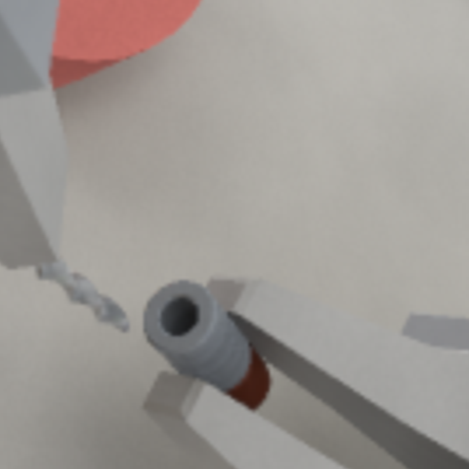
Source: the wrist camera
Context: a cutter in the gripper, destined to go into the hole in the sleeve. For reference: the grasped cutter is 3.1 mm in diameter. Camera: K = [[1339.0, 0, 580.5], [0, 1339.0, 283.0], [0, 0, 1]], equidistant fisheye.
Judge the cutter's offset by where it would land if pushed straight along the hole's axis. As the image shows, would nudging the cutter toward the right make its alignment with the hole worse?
No

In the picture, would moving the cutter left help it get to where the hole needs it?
No

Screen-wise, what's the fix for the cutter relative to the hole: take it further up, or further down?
Take it further up on the screen.

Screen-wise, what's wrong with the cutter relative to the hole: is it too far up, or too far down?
It's too far down on the screen.

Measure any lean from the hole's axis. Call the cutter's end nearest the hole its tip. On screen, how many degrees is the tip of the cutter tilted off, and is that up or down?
6°, up

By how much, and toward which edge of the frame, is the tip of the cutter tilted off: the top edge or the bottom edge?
6° toward the top edge
